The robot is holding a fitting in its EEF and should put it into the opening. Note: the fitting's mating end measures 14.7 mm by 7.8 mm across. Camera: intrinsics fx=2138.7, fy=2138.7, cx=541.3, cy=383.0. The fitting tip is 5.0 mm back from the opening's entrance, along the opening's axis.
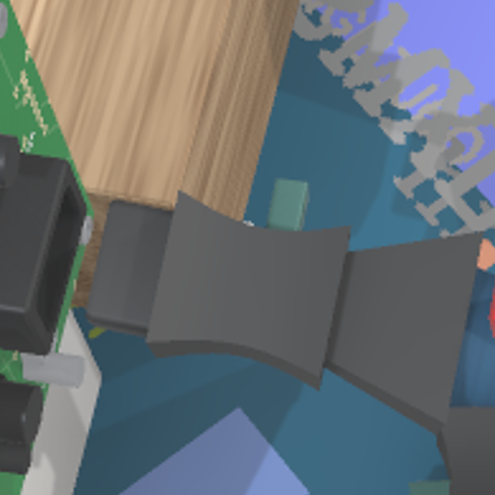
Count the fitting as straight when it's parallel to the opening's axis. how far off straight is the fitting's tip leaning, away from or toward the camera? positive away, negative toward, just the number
-7°

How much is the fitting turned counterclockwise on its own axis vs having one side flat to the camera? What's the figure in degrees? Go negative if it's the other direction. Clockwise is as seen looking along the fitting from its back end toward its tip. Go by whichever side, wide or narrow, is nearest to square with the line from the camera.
-7

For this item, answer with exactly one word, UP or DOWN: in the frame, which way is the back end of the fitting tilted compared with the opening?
DOWN

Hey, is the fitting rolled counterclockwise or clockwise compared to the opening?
counterclockwise

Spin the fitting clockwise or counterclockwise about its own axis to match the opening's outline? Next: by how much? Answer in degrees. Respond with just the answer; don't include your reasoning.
15 deg clockwise
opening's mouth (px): [58, 259]
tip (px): [100, 262]
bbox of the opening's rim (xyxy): [35, 185, 80, 332]
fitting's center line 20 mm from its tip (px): [268, 297]
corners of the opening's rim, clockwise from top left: [67, 185], [80, 216], [50, 332], [35, 303]
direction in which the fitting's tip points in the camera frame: [-0.98, -0.20, -0.09]
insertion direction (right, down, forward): [-0.99, -0.15, 0.04]
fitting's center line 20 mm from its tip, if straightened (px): [267, 288]
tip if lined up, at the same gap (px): [100, 265]
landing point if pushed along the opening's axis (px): [59, 256]
